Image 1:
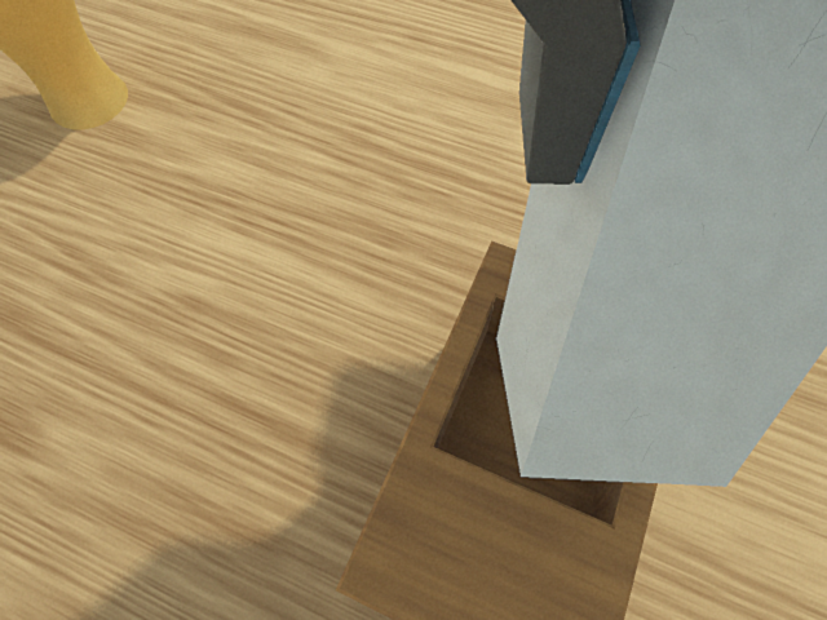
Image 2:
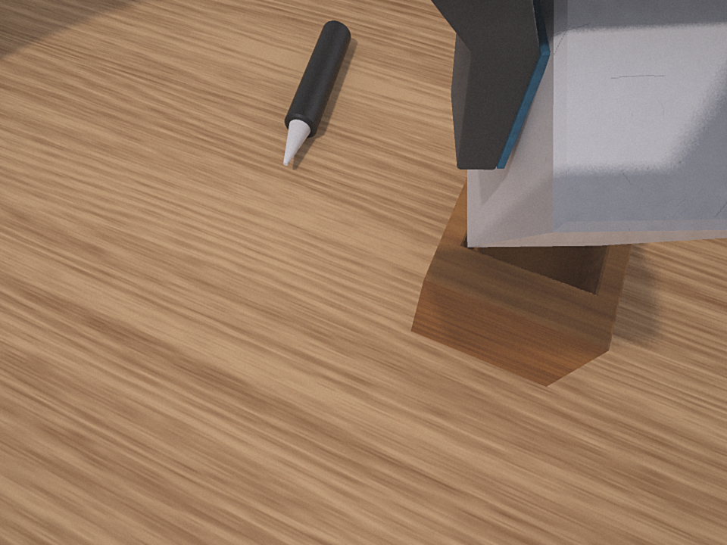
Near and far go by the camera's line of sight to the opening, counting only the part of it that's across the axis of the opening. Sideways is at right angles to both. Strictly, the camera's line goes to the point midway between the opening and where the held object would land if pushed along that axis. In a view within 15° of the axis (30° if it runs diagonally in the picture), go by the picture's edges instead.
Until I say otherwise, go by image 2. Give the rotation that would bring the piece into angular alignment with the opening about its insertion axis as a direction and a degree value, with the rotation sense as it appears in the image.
clockwise 23 deg

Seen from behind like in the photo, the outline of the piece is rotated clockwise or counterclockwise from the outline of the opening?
counterclockwise

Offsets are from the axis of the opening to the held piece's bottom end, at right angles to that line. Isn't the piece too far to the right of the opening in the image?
No

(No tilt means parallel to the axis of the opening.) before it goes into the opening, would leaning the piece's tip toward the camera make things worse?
no

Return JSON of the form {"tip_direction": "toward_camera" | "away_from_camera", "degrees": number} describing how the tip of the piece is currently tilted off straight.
{"tip_direction": "away_from_camera", "degrees": 26}
